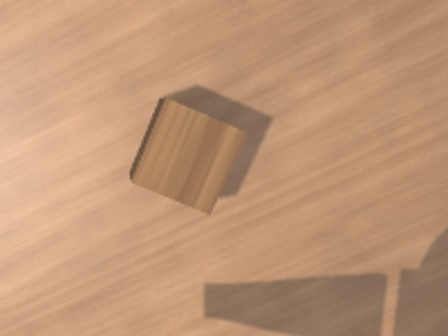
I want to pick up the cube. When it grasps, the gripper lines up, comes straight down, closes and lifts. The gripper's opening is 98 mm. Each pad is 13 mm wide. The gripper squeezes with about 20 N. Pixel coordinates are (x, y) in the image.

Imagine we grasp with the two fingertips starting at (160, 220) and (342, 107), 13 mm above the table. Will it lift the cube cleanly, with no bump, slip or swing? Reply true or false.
false
